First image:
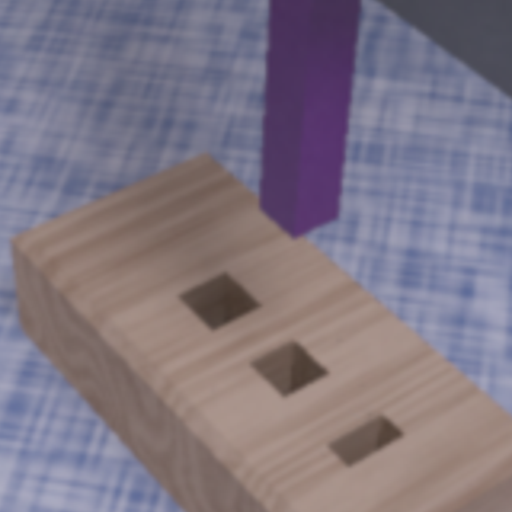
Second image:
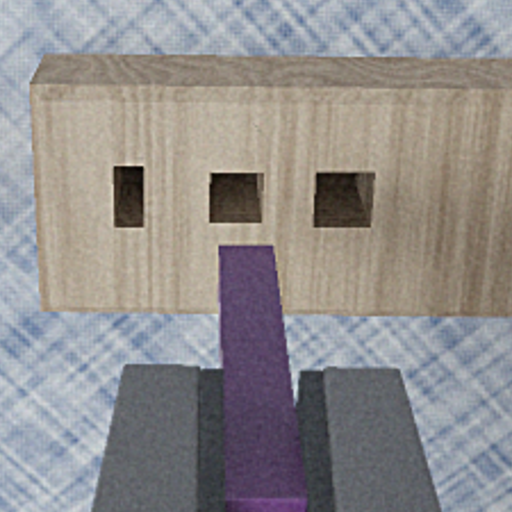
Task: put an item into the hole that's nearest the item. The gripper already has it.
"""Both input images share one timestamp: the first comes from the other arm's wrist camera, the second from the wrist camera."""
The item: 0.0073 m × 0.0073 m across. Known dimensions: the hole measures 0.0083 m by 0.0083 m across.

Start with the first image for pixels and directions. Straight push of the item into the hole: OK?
Yes. It's lined up and straight, so slide it straight in.
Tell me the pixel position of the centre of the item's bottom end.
x=298, y=214
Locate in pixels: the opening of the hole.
x=289, y=367
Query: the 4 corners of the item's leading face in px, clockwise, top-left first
x=258, y=210, x=303, y=189, x=339, y=219, x=293, y=241
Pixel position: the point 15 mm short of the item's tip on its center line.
x=306, y=118
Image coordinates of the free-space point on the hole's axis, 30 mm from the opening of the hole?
x=302, y=202
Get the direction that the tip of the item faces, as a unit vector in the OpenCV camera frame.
[-0.02, 0.68, 0.73]
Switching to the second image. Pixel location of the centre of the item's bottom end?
x=245, y=269
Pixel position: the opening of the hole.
x=236, y=198
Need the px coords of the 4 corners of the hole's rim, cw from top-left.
x=210, y=172, x=264, y=173, x=262, y=223, x=209, y=223
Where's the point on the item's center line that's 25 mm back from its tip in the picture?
x=251, y=354
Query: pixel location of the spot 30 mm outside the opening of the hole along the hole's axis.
x=242, y=276
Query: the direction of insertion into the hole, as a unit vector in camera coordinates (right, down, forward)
[0.01, -0.43, 0.90]
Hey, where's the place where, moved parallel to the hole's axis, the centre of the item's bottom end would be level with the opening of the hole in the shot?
x=239, y=198
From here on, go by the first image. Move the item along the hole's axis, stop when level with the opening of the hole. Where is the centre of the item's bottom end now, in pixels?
x=287, y=365
